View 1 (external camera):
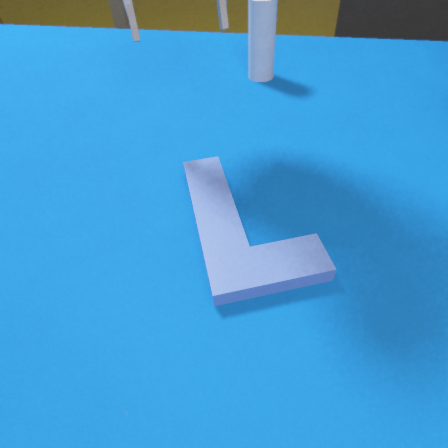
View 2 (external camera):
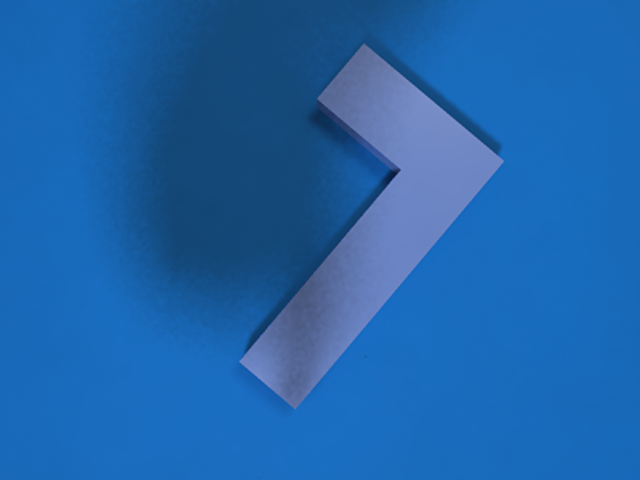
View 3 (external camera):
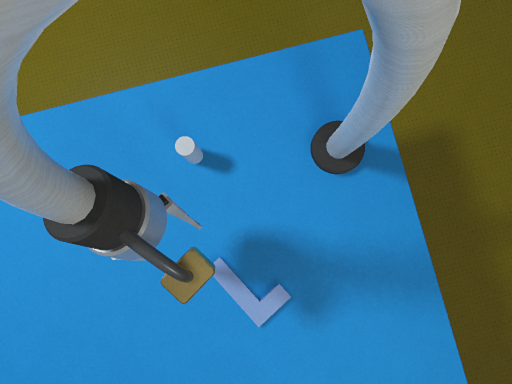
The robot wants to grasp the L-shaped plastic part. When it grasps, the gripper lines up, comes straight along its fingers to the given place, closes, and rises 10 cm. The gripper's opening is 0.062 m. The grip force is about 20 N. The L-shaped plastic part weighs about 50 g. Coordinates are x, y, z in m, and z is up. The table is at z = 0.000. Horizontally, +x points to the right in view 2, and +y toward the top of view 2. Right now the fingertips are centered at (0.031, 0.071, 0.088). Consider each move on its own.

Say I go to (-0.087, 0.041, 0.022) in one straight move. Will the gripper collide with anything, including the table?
Yes

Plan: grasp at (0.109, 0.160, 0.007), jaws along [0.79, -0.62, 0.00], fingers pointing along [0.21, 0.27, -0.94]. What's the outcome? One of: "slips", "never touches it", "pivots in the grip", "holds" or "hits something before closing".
holds

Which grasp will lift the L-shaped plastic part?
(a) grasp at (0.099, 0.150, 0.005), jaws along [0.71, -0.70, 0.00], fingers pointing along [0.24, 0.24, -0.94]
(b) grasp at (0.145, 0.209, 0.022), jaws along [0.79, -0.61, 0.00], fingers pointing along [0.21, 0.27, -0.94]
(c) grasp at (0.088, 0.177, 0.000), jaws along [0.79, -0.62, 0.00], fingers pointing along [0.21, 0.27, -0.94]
(a)

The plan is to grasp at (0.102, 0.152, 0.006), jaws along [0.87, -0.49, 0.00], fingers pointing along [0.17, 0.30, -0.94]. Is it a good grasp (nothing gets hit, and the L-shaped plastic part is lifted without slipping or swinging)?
Yes.

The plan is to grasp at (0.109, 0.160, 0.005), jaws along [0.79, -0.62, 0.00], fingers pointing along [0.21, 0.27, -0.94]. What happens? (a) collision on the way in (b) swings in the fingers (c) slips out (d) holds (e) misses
d

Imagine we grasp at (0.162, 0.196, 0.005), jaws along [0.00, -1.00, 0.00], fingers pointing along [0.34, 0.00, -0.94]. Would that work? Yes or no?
No

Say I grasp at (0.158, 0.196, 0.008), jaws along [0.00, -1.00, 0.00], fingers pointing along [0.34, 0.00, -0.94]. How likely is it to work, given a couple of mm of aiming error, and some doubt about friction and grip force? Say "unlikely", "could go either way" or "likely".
unlikely

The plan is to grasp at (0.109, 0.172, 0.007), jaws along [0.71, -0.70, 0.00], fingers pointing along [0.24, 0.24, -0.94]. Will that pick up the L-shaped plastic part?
Yes.

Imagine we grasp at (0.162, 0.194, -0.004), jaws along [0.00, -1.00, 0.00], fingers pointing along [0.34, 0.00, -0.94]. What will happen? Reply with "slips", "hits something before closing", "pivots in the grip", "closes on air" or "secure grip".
hits something before closing
